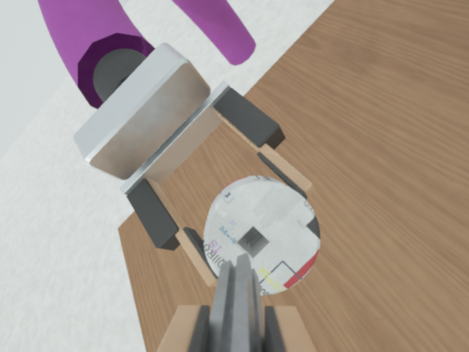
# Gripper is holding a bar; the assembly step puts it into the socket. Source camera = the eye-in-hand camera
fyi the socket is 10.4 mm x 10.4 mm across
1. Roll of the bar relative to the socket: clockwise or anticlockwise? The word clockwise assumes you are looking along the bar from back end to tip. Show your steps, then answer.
Across its tip, its midline runs from (227, 276) to (252, 264)
Matched to the socket, that would run from (229, 279) to (249, 260)
So it's rolled about 20° clockwise
Answer: Clockwise
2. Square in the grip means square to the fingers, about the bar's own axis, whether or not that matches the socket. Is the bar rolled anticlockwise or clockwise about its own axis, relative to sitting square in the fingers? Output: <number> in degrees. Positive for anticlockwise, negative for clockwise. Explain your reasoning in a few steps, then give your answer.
Across its tip, its midline runs from (227, 276) to (252, 264)
Square in the fingers, that would run from (225, 270) to (253, 270)
So it's rolled about 26° anticlockwise
Answer: 26
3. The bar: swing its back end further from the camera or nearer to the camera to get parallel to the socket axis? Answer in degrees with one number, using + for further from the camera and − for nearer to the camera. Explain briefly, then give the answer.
Tip at (239, 270)
30 mm back along its center line: (238, 321)
If it were straight, that would be at (245, 324)
The difference has a component of 3.8 px nearer to the camera
At about 3.8 px/mm, that's 3.8 / 3.8 = 1.0 mm
Its back end leans asin(1.0 / 30) = 2° that way, so its tip points further from the camera
Answer: 2
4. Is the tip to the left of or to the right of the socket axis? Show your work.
Tip at (239, 270), socket at (253, 242)
Gap along the axis ≈ 22.5 mm
Pushed straight in, it lands at (237, 247)
Its miss has a component of 16.8 px to the left
Scale that way ≈ 2.28 px/mm
Offset = 16.8 / 2.28 = 7.4 mm
Answer: Left
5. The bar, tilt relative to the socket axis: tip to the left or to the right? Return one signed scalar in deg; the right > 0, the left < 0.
3
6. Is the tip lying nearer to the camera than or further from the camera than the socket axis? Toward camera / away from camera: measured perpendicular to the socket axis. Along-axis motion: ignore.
Further
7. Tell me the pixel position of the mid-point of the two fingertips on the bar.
(237, 325)
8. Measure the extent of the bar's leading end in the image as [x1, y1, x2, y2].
[221, 252, 258, 288]
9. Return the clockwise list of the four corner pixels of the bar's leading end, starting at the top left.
(221, 263), (246, 252), (258, 277), (233, 288)
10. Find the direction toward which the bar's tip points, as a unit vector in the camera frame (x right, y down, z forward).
[0.03, -0.08, 1.00]
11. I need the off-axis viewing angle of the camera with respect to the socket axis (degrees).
20°
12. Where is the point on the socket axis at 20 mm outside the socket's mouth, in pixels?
(258, 261)
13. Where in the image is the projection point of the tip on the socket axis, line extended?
(259, 264)
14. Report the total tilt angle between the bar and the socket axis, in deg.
4°
